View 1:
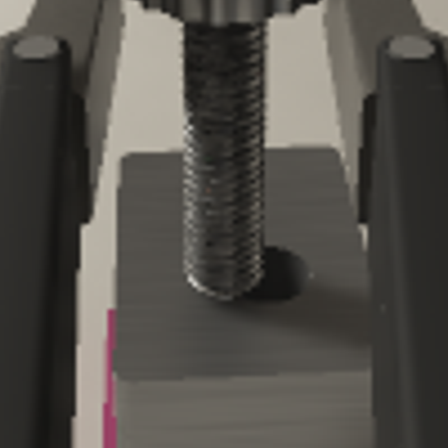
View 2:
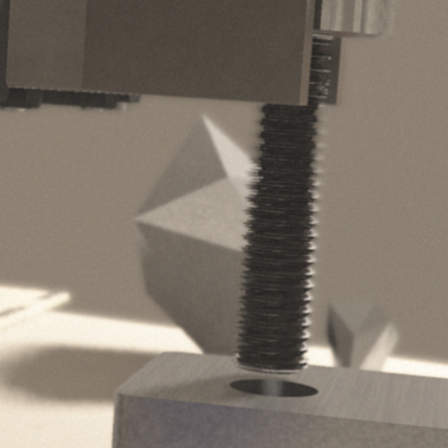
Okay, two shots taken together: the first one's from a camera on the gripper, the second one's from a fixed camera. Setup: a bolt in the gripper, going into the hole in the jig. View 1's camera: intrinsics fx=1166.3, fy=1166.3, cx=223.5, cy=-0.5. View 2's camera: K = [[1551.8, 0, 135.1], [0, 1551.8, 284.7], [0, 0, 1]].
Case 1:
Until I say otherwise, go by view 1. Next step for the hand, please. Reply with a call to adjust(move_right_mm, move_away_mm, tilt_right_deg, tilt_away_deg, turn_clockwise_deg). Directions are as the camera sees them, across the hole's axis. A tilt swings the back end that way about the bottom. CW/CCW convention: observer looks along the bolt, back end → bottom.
adjust(6.6, 2.2, 0, 0, 0)
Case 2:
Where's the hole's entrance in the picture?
x=267, y=273
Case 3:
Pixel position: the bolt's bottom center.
x=224, y=273
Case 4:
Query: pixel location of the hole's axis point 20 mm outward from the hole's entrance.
x=269, y=167
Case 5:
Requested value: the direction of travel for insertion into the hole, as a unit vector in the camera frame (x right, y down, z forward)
[0.00, 0.89, 0.46]
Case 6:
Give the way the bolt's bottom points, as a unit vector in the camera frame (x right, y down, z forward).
[0.00, 0.89, 0.46]
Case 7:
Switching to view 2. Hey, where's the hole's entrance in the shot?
x=273, y=388
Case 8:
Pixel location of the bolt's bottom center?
x=270, y=367
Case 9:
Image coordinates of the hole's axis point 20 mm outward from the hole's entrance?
x=284, y=254
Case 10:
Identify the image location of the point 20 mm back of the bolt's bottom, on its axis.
x=279, y=237
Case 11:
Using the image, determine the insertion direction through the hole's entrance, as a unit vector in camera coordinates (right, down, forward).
[-0.06, 0.99, 0.13]
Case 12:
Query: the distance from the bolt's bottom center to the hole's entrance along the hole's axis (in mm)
1.8
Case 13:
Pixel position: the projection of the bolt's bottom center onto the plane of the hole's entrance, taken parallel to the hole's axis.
x=269, y=379
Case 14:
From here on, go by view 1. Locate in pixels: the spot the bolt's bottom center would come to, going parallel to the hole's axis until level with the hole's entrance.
x=224, y=282
